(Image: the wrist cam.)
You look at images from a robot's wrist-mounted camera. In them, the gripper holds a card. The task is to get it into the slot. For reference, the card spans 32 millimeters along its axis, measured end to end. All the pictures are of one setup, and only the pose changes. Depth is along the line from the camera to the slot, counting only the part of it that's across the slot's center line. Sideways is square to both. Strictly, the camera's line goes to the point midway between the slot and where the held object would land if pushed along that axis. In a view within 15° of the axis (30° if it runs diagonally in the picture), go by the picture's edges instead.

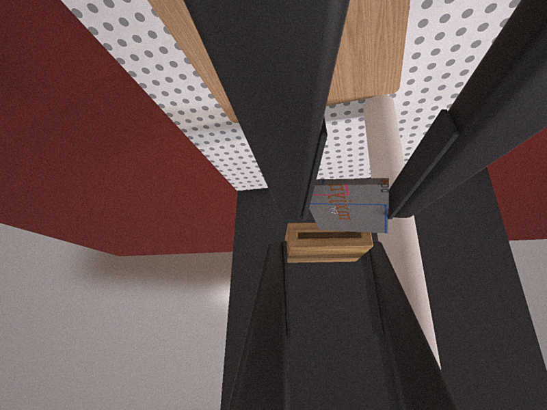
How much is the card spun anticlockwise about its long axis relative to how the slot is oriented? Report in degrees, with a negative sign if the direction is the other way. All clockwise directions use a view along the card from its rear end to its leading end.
-12
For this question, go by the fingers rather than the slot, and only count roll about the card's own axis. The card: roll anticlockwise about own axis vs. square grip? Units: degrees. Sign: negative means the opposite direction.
-13
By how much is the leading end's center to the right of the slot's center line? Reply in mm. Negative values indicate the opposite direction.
+6.9
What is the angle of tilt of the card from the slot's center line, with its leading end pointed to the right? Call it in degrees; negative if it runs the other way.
+20
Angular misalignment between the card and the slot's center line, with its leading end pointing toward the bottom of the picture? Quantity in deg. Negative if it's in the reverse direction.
+4
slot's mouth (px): [330, 234]

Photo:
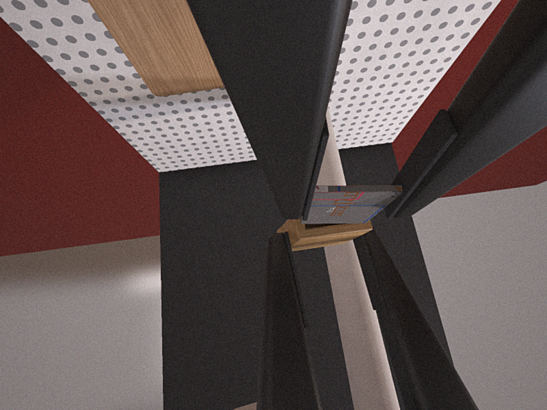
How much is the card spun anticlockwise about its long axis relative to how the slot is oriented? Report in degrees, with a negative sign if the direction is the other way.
-10
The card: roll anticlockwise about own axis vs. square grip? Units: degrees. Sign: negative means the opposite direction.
-1
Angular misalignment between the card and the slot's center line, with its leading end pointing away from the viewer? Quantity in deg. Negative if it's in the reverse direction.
+14
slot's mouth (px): [334, 221]

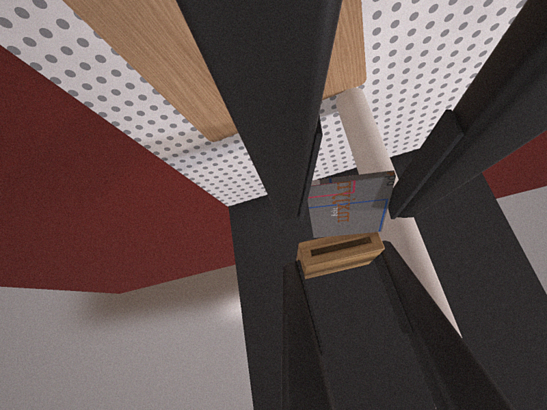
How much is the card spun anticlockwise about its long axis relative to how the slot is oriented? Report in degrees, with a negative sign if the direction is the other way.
-11
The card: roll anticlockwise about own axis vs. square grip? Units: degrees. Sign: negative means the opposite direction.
-1
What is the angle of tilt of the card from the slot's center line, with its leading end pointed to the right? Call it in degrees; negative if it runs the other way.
+12
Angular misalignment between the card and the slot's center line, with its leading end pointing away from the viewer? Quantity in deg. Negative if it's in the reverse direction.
-1
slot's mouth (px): [341, 245]

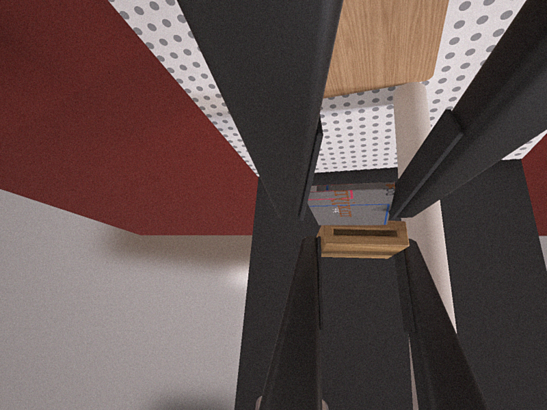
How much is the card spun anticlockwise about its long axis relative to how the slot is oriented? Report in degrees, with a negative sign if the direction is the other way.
-3
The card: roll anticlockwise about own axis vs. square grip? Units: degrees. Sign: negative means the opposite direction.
-6
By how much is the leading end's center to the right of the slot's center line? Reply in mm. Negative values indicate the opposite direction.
-6.7
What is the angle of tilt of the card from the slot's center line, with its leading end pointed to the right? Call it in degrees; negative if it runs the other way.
+16
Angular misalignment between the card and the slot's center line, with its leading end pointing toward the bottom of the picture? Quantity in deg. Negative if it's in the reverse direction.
-1
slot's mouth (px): [365, 232]

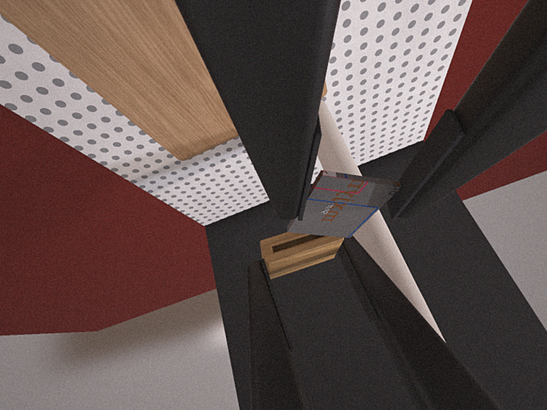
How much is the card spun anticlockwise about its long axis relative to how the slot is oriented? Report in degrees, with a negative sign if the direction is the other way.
-17
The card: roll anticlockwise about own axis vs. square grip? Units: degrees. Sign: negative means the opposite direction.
0
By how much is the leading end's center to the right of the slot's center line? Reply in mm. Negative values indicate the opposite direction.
+5.3
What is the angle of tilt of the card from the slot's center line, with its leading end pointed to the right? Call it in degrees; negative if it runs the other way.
-13
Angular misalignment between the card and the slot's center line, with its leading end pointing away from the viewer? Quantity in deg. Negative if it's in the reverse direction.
-9
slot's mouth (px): [302, 239]

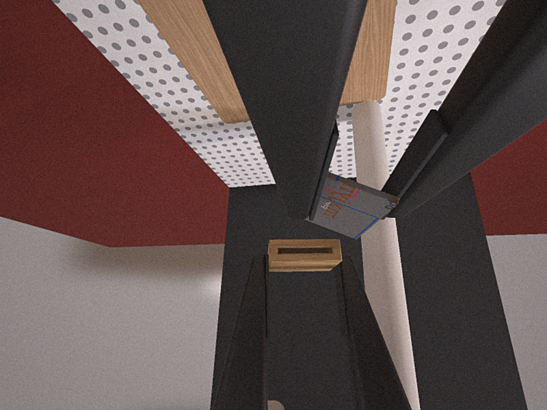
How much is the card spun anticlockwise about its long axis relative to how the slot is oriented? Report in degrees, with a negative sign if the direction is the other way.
-22
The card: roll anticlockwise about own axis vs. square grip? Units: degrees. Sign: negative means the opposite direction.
-22
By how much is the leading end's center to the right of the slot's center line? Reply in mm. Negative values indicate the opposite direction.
+3.8
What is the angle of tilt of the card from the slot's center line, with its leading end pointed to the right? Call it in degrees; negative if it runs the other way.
-2
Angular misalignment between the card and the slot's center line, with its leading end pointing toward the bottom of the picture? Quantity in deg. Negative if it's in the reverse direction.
0
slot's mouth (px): [305, 250]

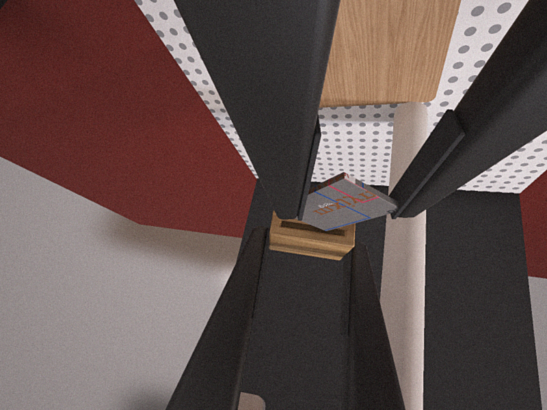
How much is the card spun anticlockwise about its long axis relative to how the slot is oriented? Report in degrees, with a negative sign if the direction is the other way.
0
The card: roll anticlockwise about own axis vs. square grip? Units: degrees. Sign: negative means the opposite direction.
-12
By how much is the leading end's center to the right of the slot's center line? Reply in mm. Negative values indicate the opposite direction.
-5.2
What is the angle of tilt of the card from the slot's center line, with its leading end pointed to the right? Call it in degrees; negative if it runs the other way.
-31
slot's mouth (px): [313, 227]

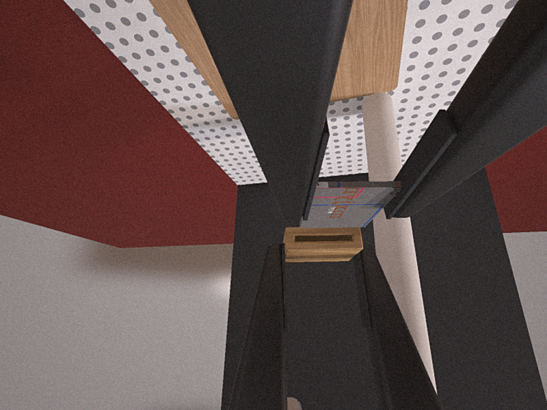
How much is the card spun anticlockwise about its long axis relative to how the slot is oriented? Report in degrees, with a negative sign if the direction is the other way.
0
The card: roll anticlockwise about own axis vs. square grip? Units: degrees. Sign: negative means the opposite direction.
0
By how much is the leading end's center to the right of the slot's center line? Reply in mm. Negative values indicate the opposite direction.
0.0
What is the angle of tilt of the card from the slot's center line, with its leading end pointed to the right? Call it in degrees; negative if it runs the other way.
0
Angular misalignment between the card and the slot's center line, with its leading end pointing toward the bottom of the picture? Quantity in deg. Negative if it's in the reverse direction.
0
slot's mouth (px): [324, 237]
